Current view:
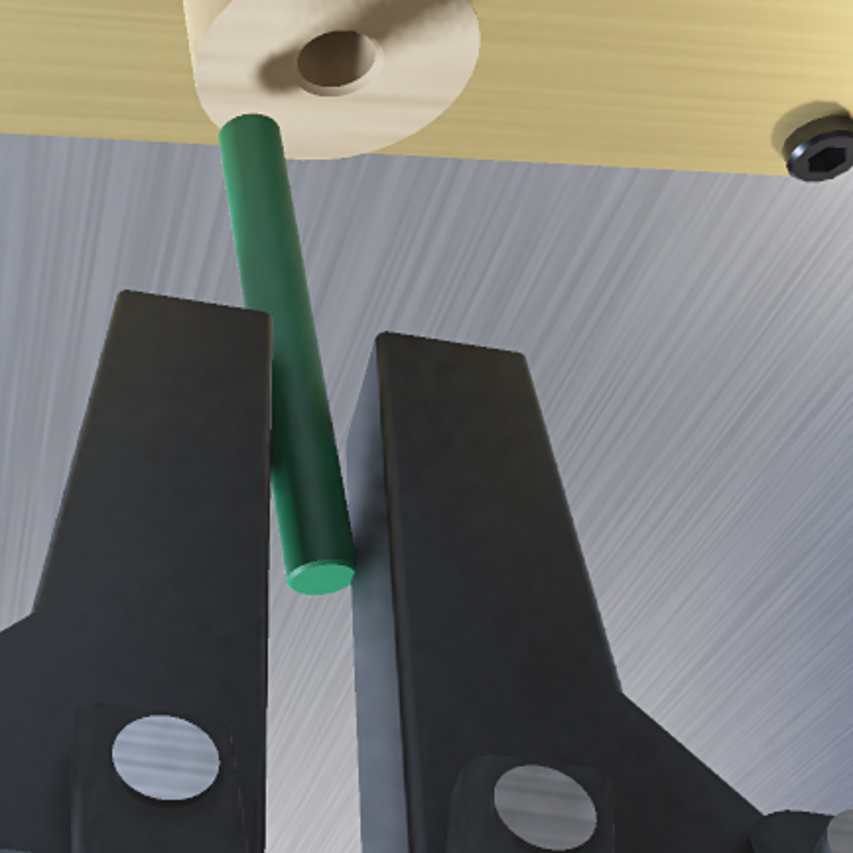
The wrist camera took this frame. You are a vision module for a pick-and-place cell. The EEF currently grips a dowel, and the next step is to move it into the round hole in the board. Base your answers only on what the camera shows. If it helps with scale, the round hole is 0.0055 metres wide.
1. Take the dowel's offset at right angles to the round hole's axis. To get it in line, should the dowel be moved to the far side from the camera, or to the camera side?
To the camera side, 1.0 mm.
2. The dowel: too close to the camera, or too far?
Too far
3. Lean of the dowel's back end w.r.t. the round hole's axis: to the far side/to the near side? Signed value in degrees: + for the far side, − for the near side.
0
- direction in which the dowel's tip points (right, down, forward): [-0.13, -0.85, 0.51]
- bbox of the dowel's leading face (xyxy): [218, 111, 279, 153]
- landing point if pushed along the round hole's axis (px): (242, 93)
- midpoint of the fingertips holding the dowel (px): (310, 384)
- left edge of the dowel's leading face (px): (218, 138)
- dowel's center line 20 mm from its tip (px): (289, 374)
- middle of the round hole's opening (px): (337, 64)
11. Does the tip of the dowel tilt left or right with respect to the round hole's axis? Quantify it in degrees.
0 degrees
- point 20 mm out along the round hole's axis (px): (386, 297)
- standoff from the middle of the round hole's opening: 3.6 mm
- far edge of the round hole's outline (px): (341, 91)
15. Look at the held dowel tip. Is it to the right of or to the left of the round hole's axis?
left
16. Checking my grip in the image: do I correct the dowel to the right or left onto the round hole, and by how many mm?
Right, 6.8 mm
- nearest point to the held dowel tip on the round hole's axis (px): (345, 103)
